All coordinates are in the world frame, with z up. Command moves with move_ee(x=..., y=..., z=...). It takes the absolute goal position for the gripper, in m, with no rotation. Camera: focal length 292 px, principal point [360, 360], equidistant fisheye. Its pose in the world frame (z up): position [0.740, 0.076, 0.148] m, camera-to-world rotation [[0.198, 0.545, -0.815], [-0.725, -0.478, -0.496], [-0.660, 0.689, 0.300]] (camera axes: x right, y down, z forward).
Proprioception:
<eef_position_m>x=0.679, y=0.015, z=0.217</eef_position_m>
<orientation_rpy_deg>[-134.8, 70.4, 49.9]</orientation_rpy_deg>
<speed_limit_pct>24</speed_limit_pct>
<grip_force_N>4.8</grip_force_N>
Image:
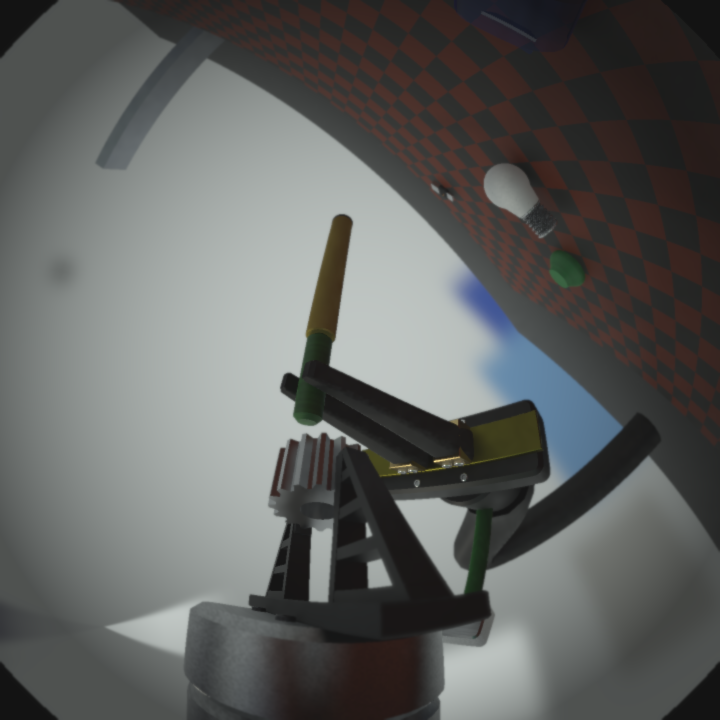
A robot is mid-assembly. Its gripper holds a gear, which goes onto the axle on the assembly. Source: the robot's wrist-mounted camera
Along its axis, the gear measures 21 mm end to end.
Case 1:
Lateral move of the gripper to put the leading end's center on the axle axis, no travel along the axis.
move_ee(x=0.679, y=0.024, z=0.219)
